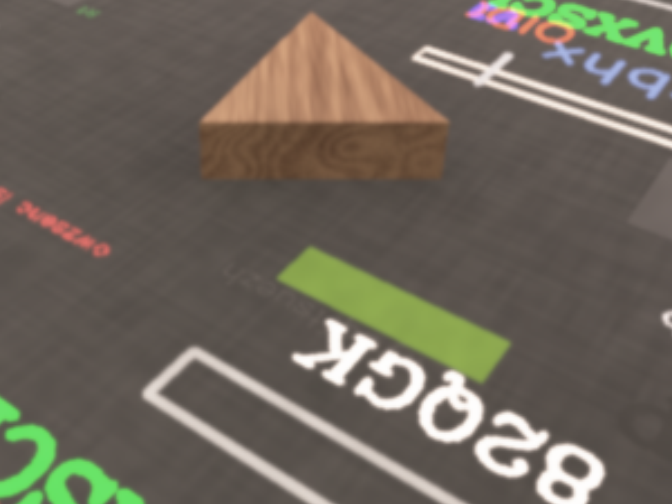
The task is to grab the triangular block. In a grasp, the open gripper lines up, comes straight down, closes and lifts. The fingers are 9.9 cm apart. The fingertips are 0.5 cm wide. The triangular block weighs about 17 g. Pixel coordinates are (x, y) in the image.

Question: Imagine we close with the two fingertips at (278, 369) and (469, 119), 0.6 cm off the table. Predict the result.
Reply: A finger catches its edge, and pushes it aside.
